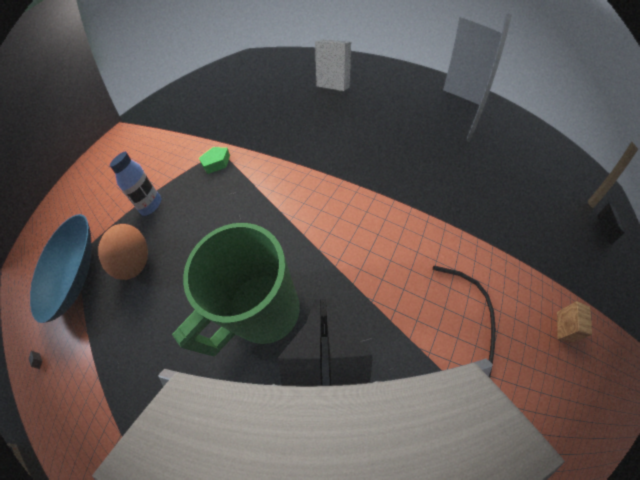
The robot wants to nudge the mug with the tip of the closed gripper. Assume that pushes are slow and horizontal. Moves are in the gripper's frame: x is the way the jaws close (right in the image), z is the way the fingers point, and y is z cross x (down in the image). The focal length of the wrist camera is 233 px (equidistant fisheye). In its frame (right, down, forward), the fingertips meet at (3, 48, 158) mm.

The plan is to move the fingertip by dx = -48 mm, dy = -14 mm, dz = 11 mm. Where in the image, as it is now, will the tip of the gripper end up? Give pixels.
(258, 286)

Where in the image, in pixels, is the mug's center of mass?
(246, 300)

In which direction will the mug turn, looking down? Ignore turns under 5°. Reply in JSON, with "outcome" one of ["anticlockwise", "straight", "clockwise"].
{"outcome": "anticlockwise"}
